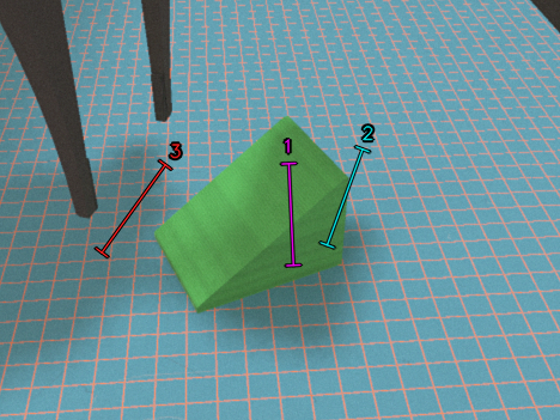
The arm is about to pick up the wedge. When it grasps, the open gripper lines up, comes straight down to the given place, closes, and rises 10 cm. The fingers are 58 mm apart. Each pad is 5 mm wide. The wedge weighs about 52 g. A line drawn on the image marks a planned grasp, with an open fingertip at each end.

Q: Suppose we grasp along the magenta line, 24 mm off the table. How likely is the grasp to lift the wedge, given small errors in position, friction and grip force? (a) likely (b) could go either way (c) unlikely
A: c
